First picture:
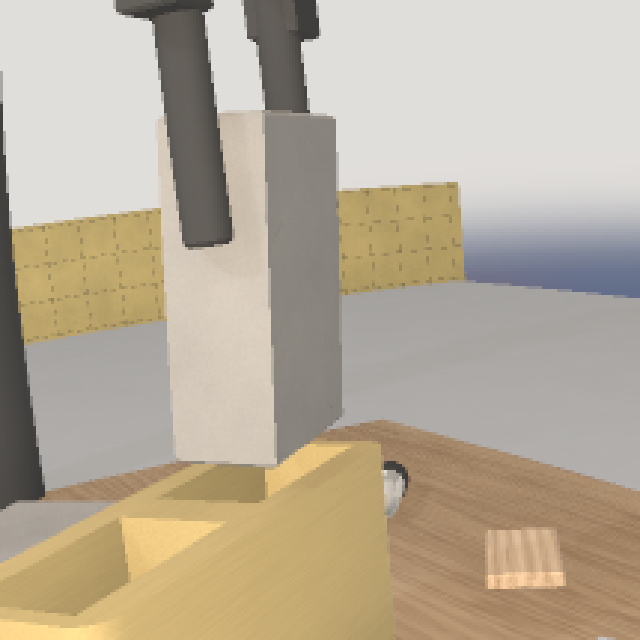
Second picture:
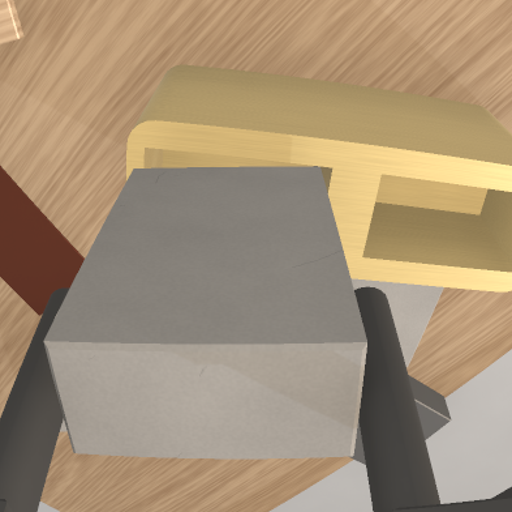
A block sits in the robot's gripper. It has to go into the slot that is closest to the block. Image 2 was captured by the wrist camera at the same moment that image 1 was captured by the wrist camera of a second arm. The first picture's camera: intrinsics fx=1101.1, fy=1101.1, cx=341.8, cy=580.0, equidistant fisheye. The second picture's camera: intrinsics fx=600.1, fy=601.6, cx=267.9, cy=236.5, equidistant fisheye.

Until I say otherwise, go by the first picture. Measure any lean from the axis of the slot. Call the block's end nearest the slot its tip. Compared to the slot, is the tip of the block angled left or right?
Left.

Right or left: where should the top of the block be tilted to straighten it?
left

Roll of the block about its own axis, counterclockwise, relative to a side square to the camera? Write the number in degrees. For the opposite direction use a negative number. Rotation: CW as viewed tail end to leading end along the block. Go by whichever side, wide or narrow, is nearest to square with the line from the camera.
-22

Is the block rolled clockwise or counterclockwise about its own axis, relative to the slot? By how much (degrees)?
7° counterclockwise

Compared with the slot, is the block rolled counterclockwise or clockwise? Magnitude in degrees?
7° counterclockwise

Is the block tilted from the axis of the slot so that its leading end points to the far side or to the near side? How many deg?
2° to the far side

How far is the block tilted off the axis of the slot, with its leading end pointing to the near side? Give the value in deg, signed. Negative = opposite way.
-2

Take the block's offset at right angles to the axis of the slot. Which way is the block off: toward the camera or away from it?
Away from the camera, 0.7 mm.

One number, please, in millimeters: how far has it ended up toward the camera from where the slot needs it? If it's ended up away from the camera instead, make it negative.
-0.7 mm
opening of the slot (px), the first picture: [259, 470]
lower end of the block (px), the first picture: [264, 439]
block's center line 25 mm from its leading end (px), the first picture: [260, 349]
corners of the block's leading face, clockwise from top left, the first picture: [180, 463], [256, 414], [339, 418], [274, 468]
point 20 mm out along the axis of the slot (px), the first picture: [252, 399]
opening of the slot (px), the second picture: [233, 202]
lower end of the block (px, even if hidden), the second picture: [227, 209]
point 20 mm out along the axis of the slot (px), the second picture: [230, 233]
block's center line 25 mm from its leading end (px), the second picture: [223, 247]
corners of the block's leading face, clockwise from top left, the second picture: [137, 170], [316, 168], [314, 246], [144, 247]
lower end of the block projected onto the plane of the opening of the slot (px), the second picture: [229, 196]
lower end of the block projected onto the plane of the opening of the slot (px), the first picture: [267, 468]
